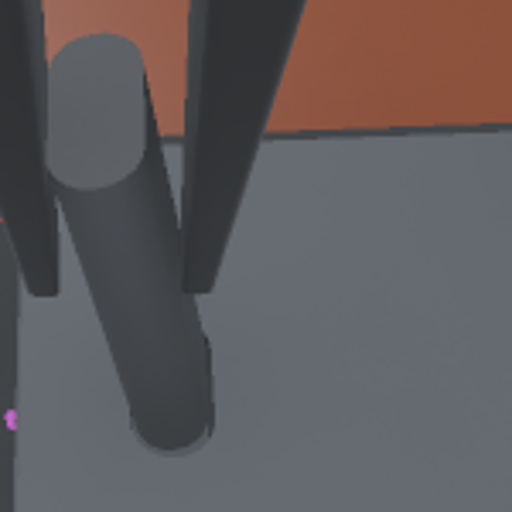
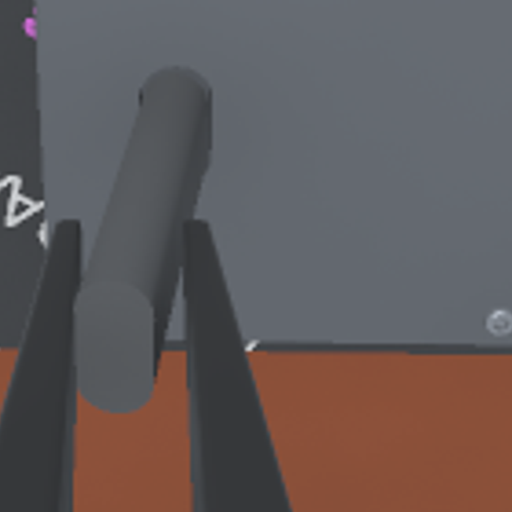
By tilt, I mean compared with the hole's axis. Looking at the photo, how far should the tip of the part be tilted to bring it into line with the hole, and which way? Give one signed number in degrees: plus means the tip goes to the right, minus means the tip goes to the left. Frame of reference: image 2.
-8°
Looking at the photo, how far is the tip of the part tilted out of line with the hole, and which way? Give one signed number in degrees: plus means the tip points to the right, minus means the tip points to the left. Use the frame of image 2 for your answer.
8°
